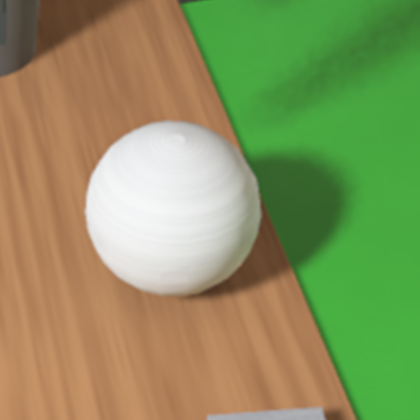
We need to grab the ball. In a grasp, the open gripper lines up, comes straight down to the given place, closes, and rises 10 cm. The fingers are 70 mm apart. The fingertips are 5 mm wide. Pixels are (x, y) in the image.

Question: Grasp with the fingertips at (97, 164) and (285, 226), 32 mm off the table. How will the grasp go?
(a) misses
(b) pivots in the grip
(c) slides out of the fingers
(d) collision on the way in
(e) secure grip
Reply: e
